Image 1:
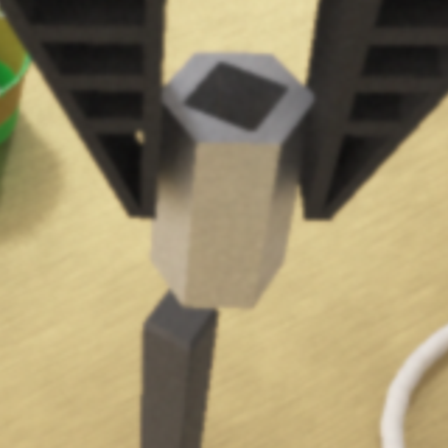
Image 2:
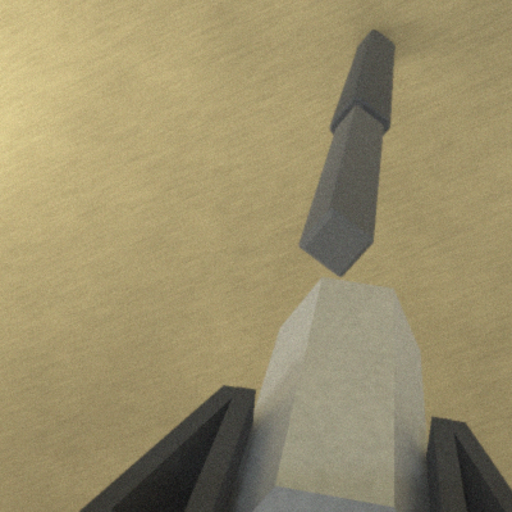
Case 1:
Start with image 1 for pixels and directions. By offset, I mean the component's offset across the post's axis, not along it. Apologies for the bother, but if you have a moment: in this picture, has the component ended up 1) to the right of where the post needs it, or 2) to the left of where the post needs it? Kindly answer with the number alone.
1

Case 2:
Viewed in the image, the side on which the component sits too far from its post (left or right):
Right

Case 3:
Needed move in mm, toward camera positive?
-2 mm

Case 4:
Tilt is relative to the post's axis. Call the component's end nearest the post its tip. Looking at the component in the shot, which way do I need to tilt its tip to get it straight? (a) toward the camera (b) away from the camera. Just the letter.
b

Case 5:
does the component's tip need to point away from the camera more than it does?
yes

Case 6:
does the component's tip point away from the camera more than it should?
no
